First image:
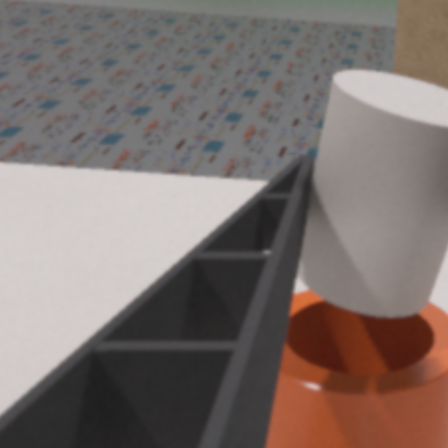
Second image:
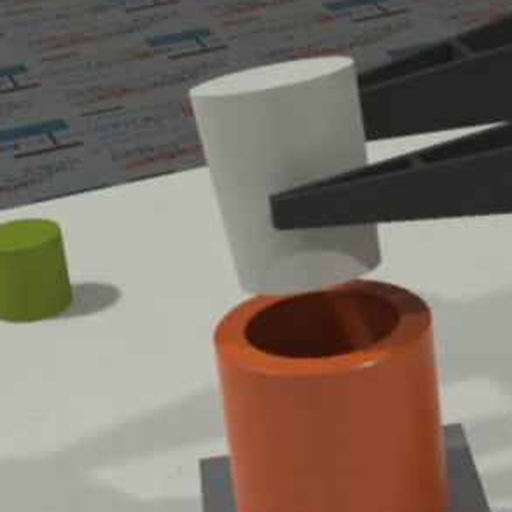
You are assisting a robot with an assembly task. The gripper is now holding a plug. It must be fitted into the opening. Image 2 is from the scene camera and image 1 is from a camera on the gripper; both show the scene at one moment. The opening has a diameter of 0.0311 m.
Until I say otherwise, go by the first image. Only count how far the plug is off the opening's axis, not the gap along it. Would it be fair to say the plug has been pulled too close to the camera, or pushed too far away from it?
pushed
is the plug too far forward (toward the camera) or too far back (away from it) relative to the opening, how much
too far back, 1.1 mm
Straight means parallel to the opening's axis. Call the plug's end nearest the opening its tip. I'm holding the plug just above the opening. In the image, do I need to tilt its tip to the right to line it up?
Yes
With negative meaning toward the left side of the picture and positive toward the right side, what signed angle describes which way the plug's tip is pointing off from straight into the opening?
-11°
